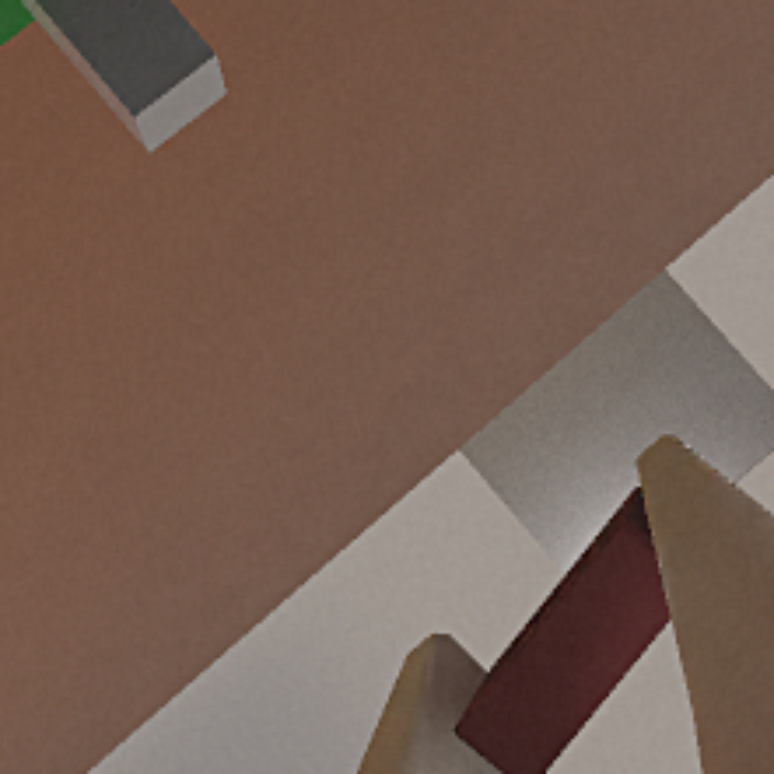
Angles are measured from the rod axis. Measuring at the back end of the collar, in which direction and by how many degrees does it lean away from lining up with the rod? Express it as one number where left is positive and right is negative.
-11°
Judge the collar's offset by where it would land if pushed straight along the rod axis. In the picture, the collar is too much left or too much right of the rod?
Too much left
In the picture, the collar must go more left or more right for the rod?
More right
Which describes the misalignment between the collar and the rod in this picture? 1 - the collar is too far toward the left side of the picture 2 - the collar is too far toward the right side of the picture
1
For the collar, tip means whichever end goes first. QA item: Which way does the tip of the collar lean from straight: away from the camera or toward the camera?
The tip leans 2° toward the camera.
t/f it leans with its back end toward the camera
false
